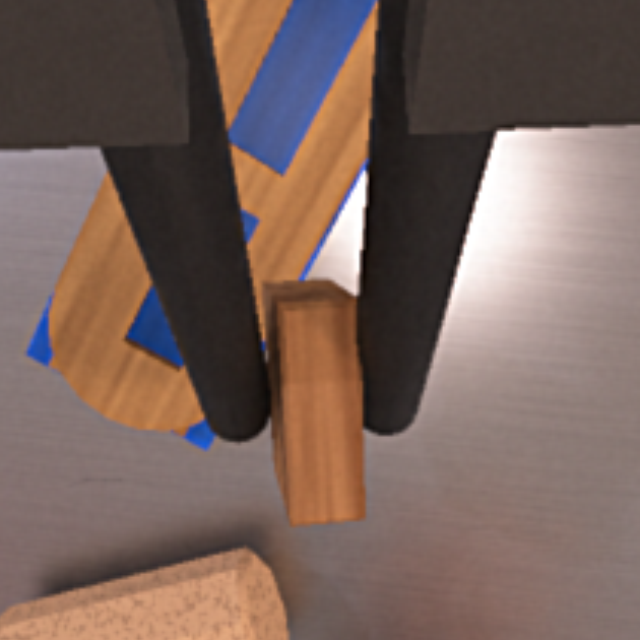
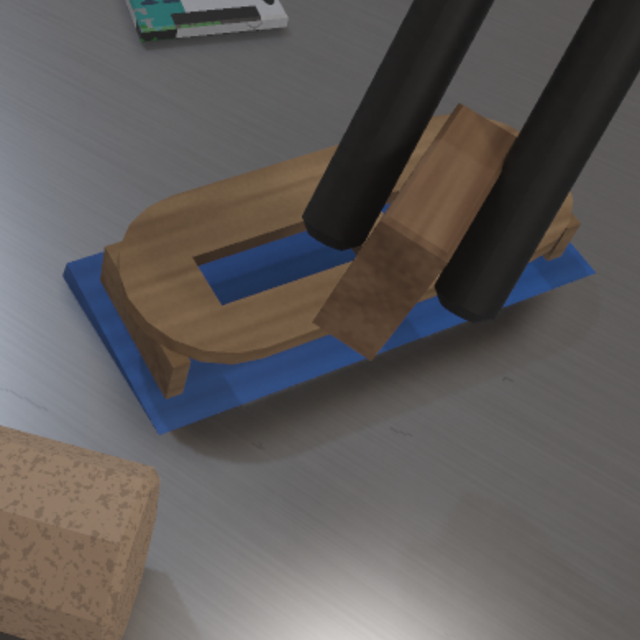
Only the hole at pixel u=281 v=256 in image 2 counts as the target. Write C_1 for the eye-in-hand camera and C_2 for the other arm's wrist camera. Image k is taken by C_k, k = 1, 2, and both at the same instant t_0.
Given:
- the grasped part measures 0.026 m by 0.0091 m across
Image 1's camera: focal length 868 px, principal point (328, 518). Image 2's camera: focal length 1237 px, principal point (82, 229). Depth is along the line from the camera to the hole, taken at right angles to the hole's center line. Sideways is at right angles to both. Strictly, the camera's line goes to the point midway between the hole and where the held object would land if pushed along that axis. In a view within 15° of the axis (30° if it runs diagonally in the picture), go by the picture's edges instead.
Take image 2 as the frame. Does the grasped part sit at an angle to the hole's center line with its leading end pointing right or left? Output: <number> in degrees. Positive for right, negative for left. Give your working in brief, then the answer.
Leading end at (378, 283)
20 mm back along its center line: (442, 194)
If it were straight, that would be at (419, 190)
The difference has a component of 22.8 px right
At about 8.21 px/mm, that's 22.8 / 8.21 = 2.8 mm
Its tail end leans asin(2.8 / 20) = 8° that way, so its leading end points left
Answer: -8
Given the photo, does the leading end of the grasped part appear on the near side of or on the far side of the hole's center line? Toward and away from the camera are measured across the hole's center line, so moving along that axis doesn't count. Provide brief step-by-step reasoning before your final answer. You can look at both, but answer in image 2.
Image 2: leading end at (378, 283), hole at (281, 256)
Image 1: leading end at (300, 376), hole at (189, 282)
Let g be the gap along the axis, d the offset away from image 2's camera, and s the offset to the right in image 2
s ≈ 14.5 mm
In image 2 it looks 0.6 mm out along the axis: 0.63 g + 0.77 d - 0.04 s = 0.6
In image 1 it looks 0.9 mm out along the axis: 0.21 g - 0.61 d - 0.76 s = 0.9
Solving: g = 18.1 mm, d = -13.3 mm
Answer: Near side
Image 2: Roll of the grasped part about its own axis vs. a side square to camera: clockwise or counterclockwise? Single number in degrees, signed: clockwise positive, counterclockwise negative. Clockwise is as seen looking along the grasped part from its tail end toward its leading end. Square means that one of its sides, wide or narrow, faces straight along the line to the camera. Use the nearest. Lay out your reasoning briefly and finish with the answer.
Across its leading end, its midline runs from (354, 267) to (402, 298)
Square to the camera, that would run from (354, 267) to (401, 299)
So it's rolled about 2° counterclockwise
Answer: -2
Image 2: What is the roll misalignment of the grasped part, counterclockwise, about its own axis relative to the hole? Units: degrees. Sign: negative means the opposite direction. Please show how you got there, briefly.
Across its leading end, its midline runs from (354, 267) to (402, 298)
Matched to the hole, that would run from (364, 261) to (392, 305)
So it's rolled about 33° counterclockwise
Answer: 33
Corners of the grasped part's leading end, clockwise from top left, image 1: (266, 286), (323, 283), (331, 458), (278, 463)
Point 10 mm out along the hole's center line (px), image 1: (181, 294)
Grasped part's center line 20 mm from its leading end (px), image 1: (319, 410)
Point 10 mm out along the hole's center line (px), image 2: (294, 216)
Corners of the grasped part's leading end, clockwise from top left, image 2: (388, 215), (435, 244), (366, 357), (316, 324)
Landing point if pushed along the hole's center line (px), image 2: (346, 353)
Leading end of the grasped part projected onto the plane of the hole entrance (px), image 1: (301, 345)
